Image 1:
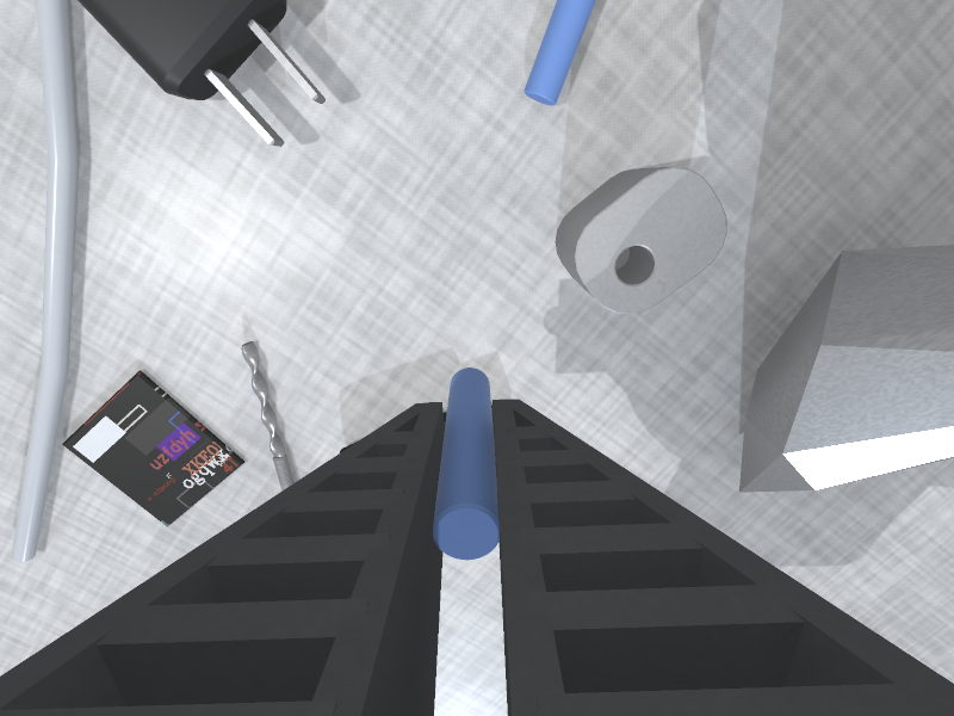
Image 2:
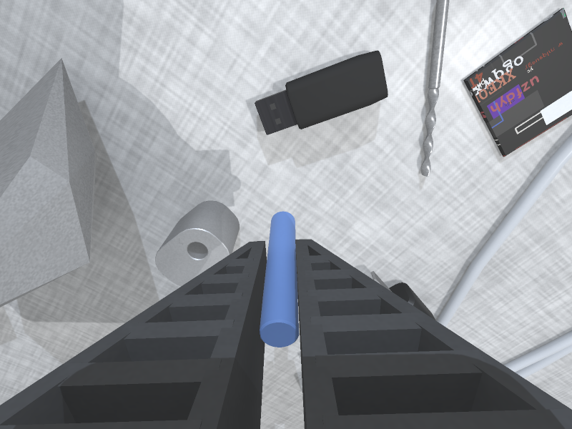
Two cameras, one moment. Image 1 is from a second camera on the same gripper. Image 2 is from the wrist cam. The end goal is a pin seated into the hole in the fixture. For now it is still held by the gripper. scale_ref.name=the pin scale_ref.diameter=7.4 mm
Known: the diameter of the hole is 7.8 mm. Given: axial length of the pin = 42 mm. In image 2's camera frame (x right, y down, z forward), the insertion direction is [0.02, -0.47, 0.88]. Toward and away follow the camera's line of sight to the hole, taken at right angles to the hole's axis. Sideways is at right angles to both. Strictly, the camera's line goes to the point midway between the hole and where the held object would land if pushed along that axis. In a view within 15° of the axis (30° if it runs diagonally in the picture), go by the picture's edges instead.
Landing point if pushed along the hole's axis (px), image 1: (469,362)

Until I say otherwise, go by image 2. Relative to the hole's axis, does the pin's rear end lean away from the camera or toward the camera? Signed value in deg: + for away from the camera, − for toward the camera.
0
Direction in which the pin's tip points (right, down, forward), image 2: [0.01, -0.48, 0.88]
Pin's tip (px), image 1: (469,385)
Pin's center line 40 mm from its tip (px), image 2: (279,325)
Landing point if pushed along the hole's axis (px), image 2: (284,203)
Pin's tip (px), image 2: (283,221)

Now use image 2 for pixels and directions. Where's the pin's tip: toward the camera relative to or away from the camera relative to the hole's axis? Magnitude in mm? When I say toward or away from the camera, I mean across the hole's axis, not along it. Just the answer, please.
Toward, 29.9 mm

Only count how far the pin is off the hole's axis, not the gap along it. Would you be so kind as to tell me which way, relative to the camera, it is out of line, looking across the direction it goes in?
Toward the camera
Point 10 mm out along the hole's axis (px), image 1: (653,275)
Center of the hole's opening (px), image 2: (197,251)
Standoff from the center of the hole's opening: 12.5 mm
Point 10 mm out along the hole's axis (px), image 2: (189,267)
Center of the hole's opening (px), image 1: (635,265)
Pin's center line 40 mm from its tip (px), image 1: (467,520)

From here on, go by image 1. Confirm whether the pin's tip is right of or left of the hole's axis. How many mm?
Left, 38.7 mm
